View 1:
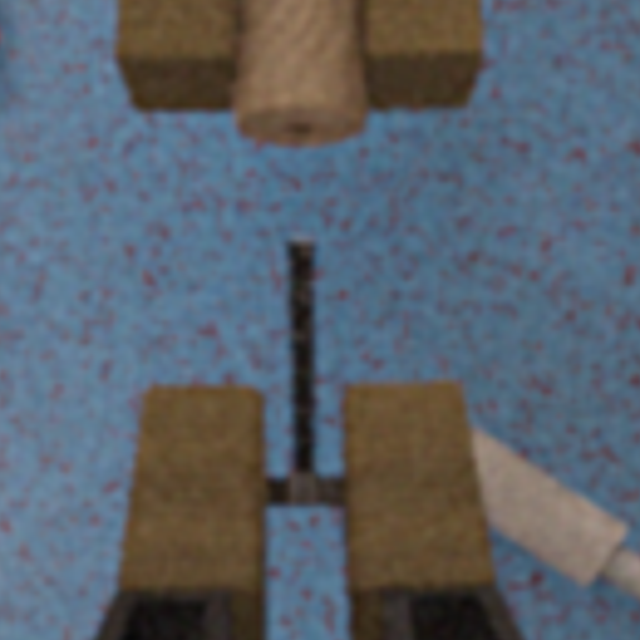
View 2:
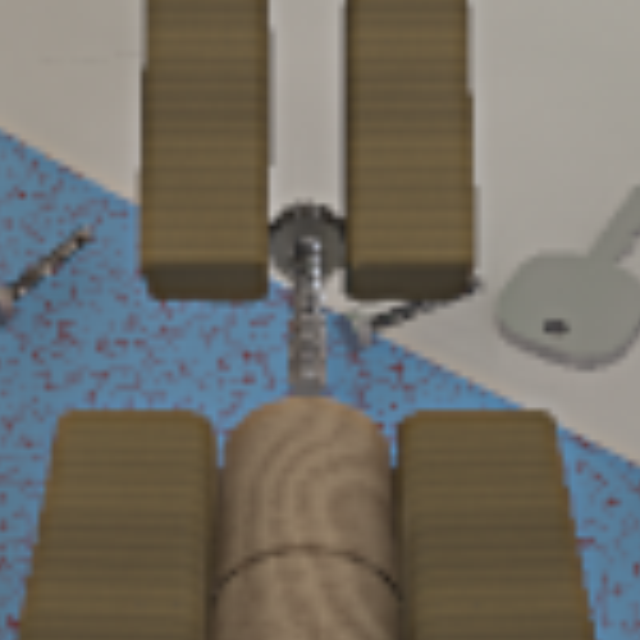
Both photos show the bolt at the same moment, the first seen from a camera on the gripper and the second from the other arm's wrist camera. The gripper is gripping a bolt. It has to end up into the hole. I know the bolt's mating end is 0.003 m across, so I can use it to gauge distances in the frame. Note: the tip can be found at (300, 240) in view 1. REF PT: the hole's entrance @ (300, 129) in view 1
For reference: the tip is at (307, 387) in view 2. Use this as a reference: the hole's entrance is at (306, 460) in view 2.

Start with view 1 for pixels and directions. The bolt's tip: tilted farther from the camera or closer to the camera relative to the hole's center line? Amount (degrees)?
3° closer

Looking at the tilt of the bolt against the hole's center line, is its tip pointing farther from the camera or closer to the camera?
closer

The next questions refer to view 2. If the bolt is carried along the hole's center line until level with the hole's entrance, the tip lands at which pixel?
(307, 471)

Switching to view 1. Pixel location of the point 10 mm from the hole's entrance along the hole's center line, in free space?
(301, 229)

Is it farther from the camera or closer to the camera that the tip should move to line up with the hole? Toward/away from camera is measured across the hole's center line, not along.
closer

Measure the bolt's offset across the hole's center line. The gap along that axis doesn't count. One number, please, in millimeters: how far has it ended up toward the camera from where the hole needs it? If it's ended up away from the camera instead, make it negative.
-1.1 mm

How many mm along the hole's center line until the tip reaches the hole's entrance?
10.8 mm

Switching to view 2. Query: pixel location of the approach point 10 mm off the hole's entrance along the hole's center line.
(306, 382)

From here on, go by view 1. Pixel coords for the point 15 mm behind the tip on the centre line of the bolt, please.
(303, 397)

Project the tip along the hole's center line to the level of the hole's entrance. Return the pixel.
(299, 132)

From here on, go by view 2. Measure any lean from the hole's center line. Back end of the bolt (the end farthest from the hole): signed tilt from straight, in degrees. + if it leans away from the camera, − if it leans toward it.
3°

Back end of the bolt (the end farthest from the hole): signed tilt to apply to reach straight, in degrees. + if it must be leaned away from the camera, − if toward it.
-3°
